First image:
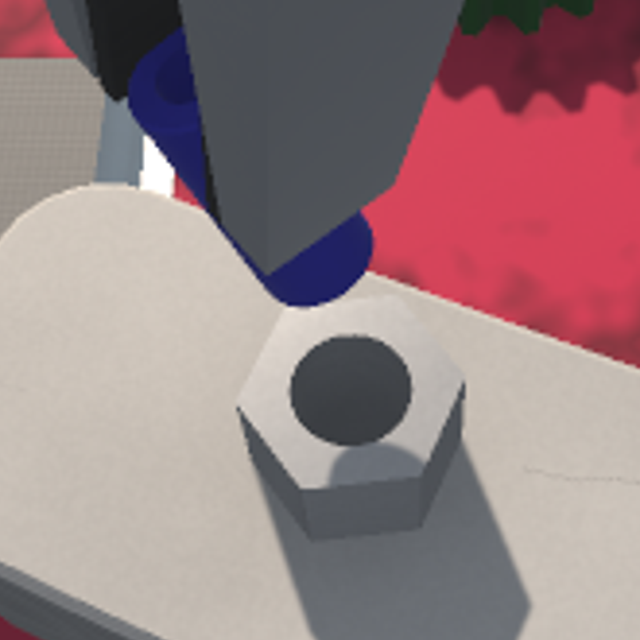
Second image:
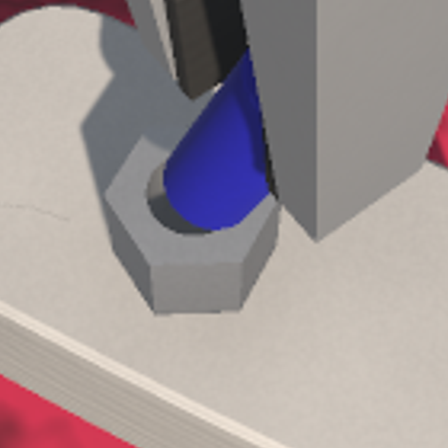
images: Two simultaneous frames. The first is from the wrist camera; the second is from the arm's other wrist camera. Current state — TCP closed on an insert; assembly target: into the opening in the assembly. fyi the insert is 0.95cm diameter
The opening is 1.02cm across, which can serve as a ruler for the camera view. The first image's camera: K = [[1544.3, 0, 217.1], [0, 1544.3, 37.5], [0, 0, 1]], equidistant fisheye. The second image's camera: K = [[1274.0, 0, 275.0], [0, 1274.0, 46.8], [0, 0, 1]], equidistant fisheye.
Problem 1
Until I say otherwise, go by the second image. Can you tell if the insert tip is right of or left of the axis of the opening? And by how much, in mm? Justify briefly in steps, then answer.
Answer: Leading end at [210, 183], opening at [193, 192]
Gap along the axis ≈ 13.4 mm
Pushed straight in, it lands at [210, 241]
Its miss has a component of 16.6 px right
Scale that way ≈ 9.4 px/mm
Offset = 16.6 / 9.4 = 1.8 mm
So: Right, 1.8 mm
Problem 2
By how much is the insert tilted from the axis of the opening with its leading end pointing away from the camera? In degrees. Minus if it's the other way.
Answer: 6
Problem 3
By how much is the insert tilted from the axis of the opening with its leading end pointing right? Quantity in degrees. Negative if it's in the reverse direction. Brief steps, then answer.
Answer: Leading end at [210, 183]
10 mm back along its center line: [244, 143]
If it were straight, that would be at [211, 131]
The difference has a component of 33.0 px right
At about 11.19 px/mm, that's 33.0 / 11.19 = 2.9 mm
Its rear end leans asin(2.9 / 10) = 17° that way, so its leading end points left
So: -17
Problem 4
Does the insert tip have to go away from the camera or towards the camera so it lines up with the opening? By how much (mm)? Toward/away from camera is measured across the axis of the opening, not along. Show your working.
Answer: The second image: leading end at [210, 183], opening at [193, 192]
The first image: leading end at [315, 254], opening at [350, 389]
Let g be the gap along the axis, d the offset away from the second image's camera, and s the offset to the right in the second image
s ≈ 1.8 mm
In the second image it looks 0.9 mm out along the axis: 0.46 g + 0.89 d - 0.01 s = 0.9
In the first image it looks 10.7 mm out along the axis: 0.4 g - 0.92 d + 0.02 s = 10.7
Solving: g = 13.3 mm, d = -5.8 mm
So: Away, 5.8 mm
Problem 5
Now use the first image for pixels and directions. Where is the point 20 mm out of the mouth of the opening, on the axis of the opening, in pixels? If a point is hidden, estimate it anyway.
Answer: [340, 280]
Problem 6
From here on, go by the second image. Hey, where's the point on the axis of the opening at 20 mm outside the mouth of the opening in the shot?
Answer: [192, 95]
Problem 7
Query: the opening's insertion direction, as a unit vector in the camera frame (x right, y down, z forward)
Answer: [-0.05, 0.55, 0.83]
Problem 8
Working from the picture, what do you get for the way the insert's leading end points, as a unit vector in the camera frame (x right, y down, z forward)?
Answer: [-0.34, 0.45, 0.83]
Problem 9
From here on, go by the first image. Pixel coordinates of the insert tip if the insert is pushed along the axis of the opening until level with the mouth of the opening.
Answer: [325, 328]
